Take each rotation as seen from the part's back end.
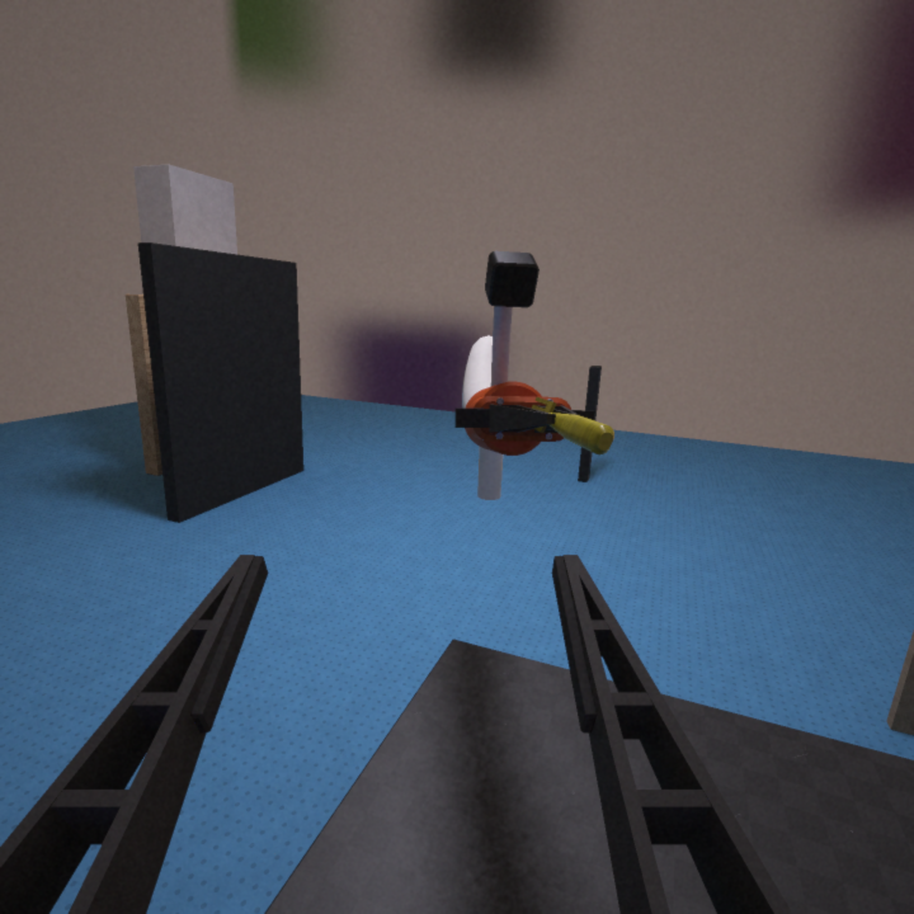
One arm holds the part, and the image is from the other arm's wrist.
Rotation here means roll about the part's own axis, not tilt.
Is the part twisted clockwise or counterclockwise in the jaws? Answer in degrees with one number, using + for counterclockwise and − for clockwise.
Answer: 21

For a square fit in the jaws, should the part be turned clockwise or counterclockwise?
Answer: Clockwise
